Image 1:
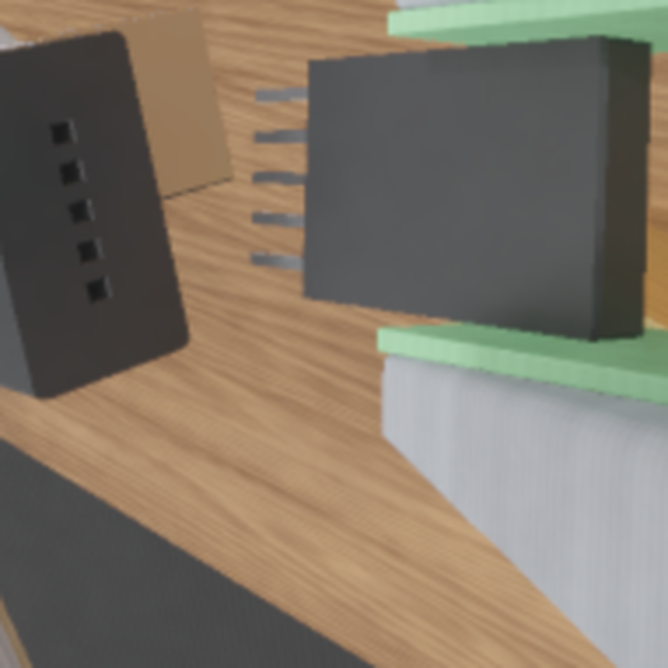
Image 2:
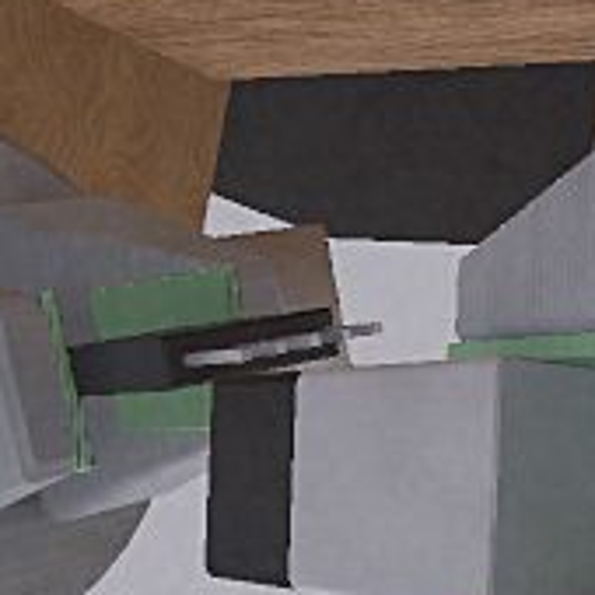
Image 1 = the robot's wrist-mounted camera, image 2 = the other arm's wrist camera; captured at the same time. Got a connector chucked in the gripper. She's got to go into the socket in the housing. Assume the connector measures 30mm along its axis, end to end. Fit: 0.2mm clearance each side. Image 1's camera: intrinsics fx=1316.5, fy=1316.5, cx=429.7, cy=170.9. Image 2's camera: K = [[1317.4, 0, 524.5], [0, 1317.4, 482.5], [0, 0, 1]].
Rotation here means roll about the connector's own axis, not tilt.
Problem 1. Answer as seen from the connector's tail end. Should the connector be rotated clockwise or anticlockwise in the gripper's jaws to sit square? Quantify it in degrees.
0 deg
